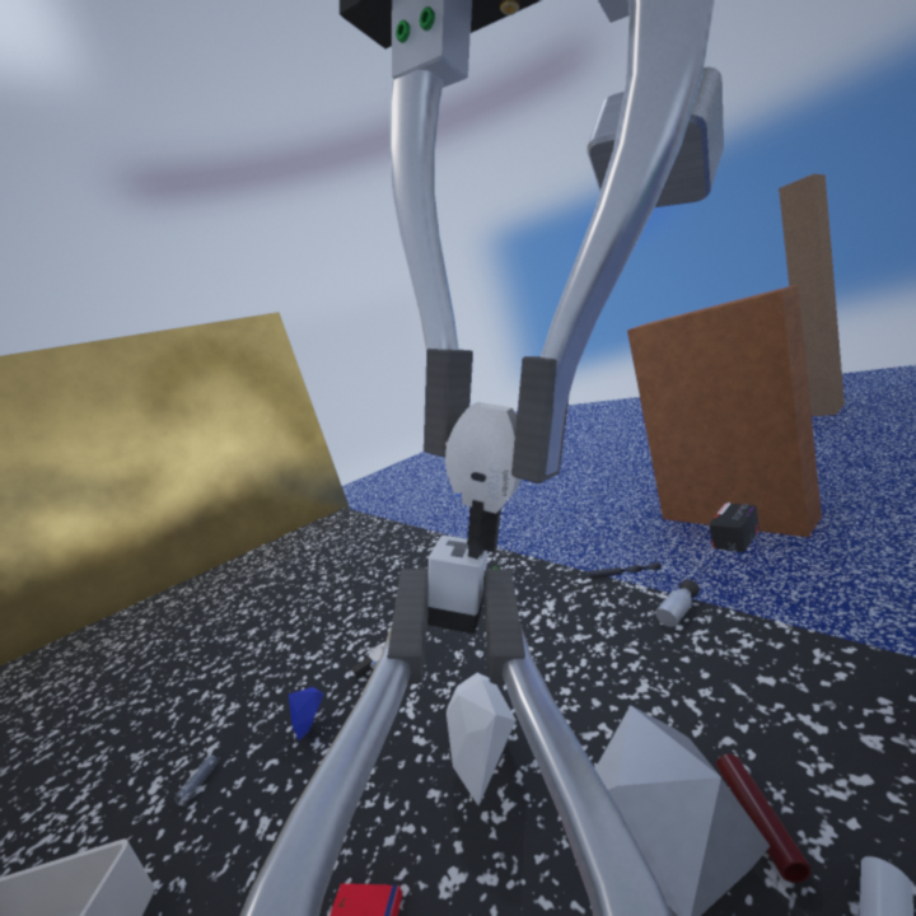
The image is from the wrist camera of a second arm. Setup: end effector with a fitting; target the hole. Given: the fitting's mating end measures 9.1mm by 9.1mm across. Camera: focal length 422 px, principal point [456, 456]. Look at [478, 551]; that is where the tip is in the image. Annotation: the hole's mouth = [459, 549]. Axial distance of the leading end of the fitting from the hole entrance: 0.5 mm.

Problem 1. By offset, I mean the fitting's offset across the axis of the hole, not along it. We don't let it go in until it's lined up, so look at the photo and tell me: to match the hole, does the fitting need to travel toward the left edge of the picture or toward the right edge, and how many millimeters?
Toward the left edge, 5.7 mm
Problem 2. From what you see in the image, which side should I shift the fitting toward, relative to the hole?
The left
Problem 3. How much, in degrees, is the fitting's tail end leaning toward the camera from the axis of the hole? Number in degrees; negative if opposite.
4
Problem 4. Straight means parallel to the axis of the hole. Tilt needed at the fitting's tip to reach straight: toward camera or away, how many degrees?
Toward, 4°
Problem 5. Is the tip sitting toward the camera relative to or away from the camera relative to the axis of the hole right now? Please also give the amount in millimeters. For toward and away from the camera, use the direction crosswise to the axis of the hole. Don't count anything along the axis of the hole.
1.2 mm toward
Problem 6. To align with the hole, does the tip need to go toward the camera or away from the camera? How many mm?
1.2 mm away
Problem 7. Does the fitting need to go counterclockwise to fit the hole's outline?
Yes
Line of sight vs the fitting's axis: 58 degrees
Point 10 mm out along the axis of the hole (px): [461, 519]
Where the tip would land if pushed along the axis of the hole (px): [478, 552]
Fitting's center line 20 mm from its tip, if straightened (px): [482, 490]
